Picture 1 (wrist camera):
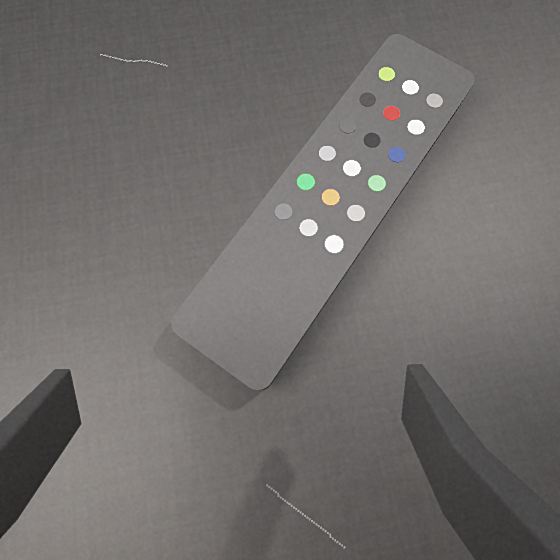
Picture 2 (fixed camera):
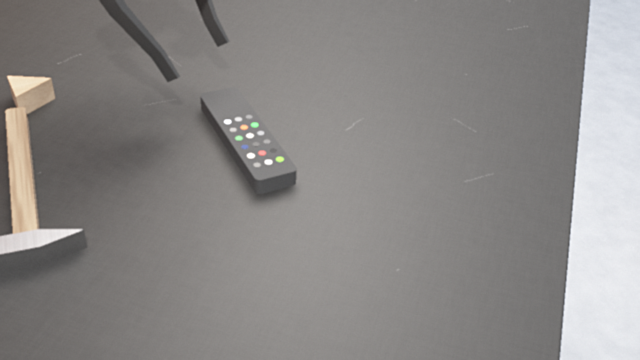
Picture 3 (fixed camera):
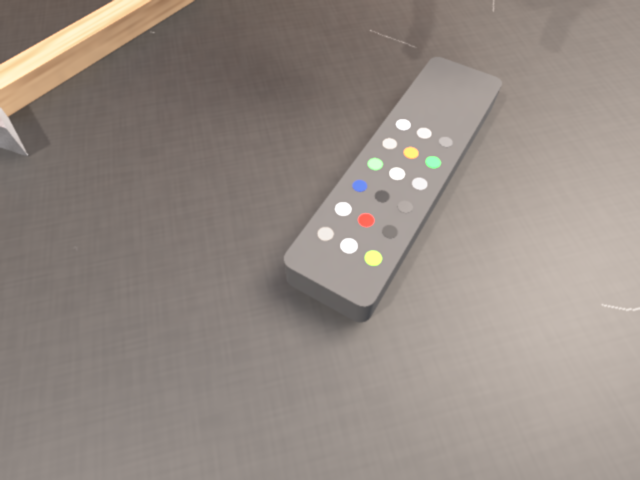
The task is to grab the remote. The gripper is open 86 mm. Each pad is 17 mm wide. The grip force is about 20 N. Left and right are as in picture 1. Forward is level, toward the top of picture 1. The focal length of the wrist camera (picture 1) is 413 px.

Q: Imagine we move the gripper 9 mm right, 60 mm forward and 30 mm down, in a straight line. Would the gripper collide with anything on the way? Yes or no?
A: No

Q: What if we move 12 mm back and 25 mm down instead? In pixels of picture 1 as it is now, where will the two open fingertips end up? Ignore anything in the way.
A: (108, 435) and (383, 431)

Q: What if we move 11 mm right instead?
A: (120, 397) and (447, 393)

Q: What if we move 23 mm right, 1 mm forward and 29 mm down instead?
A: (187, 392) and (447, 388)
